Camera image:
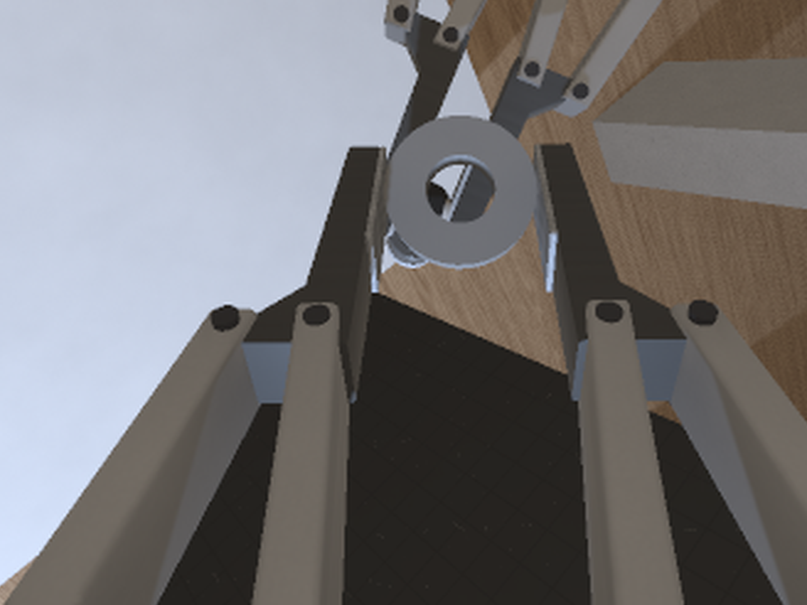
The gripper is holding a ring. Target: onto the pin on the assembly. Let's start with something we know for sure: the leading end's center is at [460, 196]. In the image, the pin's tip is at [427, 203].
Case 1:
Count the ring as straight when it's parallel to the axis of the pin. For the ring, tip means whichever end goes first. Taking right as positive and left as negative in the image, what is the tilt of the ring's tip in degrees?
7°

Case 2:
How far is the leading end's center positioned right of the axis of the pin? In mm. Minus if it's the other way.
8

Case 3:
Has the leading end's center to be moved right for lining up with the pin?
no

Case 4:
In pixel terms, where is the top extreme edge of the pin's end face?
[427, 187]

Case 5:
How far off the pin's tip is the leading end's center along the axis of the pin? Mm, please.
Hard to tell when looking along the axis: probably 1 to 19 mm. A look from the side would settle it.

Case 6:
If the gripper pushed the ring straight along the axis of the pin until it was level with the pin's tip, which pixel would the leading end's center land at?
[458, 200]

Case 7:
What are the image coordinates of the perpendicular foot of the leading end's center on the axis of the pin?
[428, 200]
